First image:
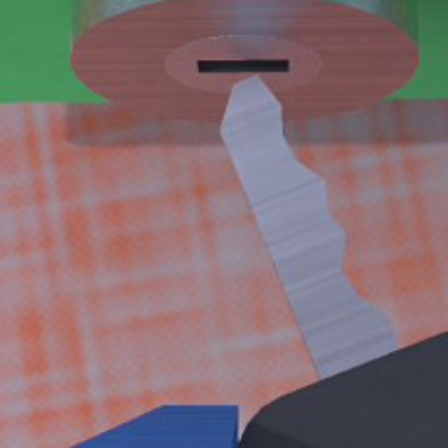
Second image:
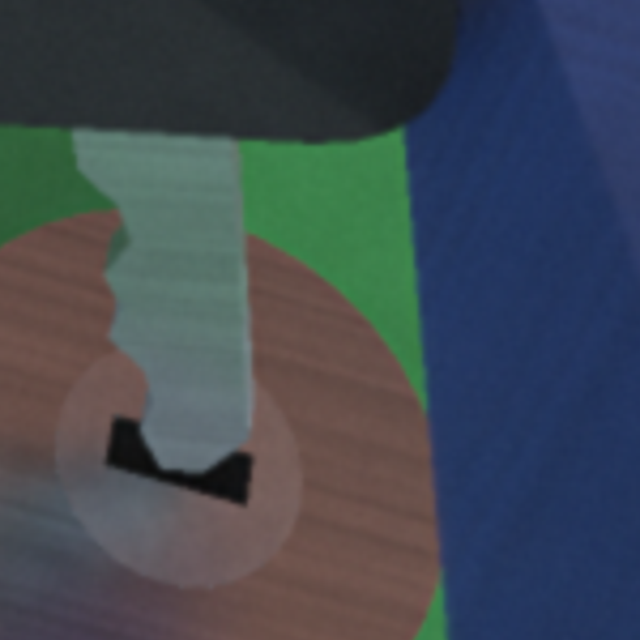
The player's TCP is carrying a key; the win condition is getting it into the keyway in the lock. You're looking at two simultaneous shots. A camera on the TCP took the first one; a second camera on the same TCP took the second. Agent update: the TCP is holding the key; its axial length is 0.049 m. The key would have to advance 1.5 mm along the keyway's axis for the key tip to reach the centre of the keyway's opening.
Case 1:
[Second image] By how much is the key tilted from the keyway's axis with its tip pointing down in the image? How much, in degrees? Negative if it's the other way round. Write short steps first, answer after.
Tip at (184, 451)
20 mm back along its center line: (159, 177)
If it were straight, that would be at (329, 261)
The difference has a component of 82.5 px up in the image
At about 20.72 px/mm, that's 82.5 / 20.72 = 4.0 mm
Its rear end leans asin(4.0 / 20) = 12° that way, so its tip points down in the image
Final answer: +12
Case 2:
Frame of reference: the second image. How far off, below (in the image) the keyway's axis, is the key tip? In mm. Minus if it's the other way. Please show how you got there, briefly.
Tip at (184, 451), keyway at (179, 460)
Gap along the axis ≈ 1.5 mm
Pushed straight in, it lands at (175, 463)
Its miss has a component of 3.8 px down in the image
Scale that way ≈ 19.15 px/mm
Offset = 3.8 / 19.15 = 0.2 mm
Final answer: +0.2
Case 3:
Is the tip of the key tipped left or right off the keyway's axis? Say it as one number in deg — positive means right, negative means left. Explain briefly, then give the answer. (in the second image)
Tip at (184, 451)
20 mm back along its center line: (159, 177)
If it were straight, that would be at (329, 261)
The difference has a component of 153.8 px left
At about 22.47 px/mm, that's 153.8 / 22.47 = 6.8 mm
Its rear end leans asin(6.8 / 20) = 20° that way, so its tip points right
Final answer: +20
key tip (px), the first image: (245, 82)
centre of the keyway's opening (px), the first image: (243, 65)
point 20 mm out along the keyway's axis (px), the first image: (241, 307)
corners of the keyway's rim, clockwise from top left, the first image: (196, 59), (289, 58), (289, 71), (198, 73)
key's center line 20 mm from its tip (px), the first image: (339, 312)
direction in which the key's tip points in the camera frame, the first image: [-0.36, -0.93, 0.10]
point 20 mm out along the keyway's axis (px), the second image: (322, 274)
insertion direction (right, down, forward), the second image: [-0.25, 0.58, 0.77]
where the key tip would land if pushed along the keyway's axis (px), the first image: (245, 64)
